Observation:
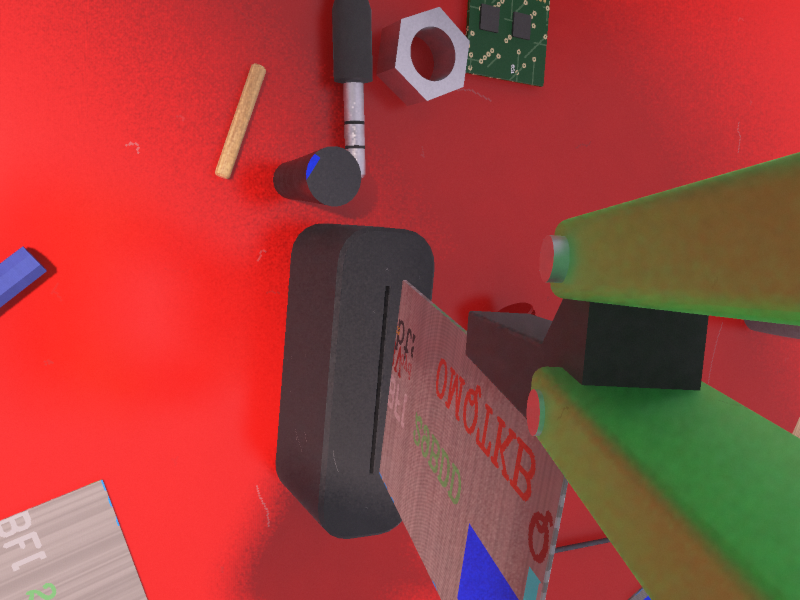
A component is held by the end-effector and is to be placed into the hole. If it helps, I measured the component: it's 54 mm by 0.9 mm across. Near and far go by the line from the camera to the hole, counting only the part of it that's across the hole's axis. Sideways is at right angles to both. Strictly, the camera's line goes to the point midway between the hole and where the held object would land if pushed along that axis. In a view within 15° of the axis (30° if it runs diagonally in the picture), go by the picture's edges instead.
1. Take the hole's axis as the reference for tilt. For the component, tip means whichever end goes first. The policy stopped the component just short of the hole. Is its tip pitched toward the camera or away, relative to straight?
Its tip is pitched away from the camera.
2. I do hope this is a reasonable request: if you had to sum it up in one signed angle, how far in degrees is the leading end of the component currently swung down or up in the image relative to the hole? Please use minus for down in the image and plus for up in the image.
+13°
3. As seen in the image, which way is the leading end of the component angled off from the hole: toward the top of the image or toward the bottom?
top
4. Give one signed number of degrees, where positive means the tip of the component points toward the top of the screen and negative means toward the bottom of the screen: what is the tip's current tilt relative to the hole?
13
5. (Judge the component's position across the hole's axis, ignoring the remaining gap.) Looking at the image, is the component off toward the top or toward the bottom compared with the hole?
It's off toward the top of the image.
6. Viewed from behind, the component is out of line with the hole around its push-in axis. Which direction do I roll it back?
Clockwise
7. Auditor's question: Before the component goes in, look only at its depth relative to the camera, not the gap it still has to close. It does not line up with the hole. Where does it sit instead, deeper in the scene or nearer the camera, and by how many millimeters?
Nearer the camera, 5 mm
